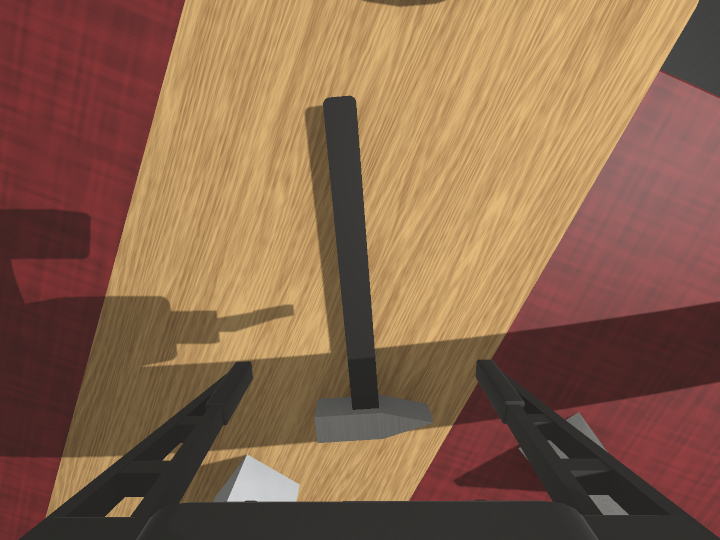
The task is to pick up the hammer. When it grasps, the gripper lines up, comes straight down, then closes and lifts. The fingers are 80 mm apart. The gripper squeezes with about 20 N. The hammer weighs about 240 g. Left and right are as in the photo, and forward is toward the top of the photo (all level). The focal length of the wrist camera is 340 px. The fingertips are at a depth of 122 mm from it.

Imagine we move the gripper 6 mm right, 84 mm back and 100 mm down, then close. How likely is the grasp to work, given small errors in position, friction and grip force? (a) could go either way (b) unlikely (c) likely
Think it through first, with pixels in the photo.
Open fingertips: [313, 403] and [427, 403]
Their height above the table: 11 mm
Way in: clear.
The fingers overlap it by 10 mm from their tips.
Width at the pads: 22 mm
Once gripped, the pads press on it head-on.
Weight: about 240 g
Center of mass: [361, 398], 5 mm horizontally from the middle of where it's gripped
The pads can hold that.
Answer: c

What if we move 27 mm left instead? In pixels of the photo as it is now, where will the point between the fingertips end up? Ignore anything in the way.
[287, 369]

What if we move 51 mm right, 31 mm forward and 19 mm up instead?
[543, 303]
